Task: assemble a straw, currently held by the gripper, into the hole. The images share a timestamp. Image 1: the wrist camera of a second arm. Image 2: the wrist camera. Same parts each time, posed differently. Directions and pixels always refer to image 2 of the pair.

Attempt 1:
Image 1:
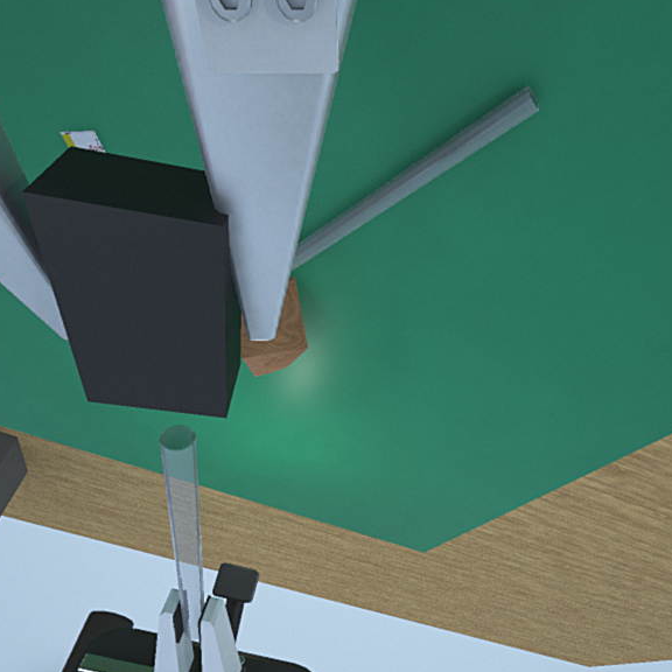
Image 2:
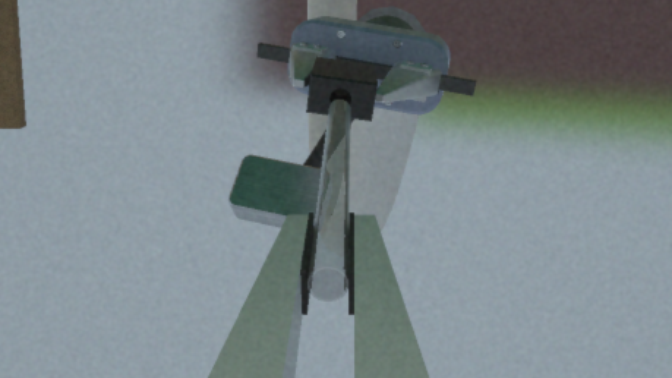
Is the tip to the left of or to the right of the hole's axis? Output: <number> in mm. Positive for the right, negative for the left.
0
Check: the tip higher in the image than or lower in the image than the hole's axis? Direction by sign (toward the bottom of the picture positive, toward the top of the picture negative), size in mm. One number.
0
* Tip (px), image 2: [339, 109]
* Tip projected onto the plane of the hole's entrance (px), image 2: [340, 99]

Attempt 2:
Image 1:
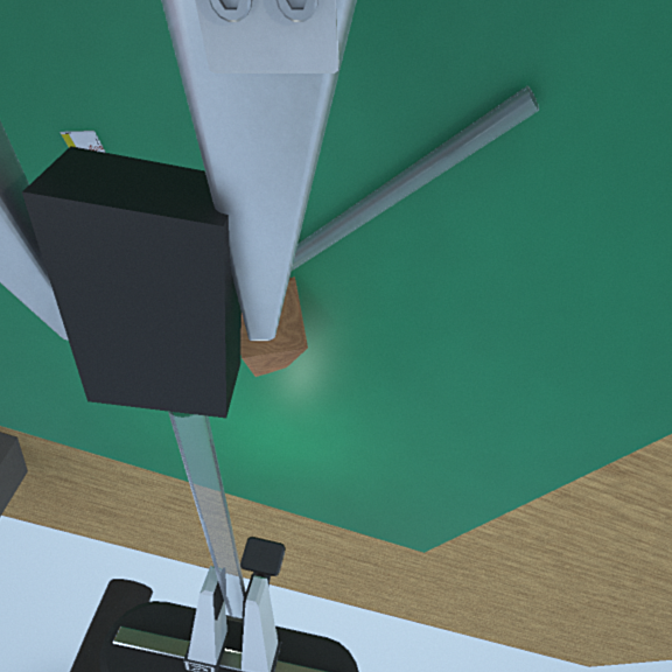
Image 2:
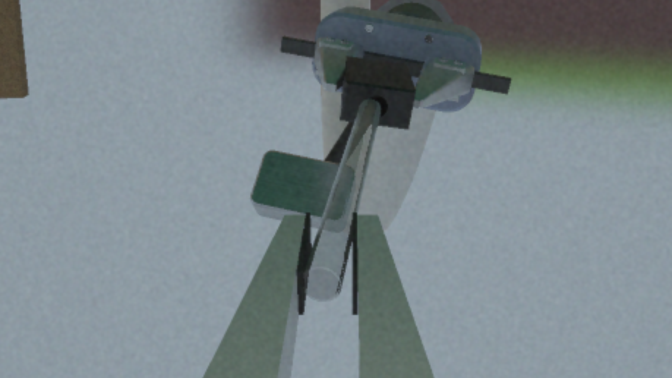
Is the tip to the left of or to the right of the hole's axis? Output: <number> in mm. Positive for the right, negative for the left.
-3
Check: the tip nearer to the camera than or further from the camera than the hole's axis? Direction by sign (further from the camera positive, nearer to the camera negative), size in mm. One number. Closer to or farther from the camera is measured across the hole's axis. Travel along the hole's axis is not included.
-1
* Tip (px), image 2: [370, 109]
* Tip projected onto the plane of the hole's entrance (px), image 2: [369, 105]
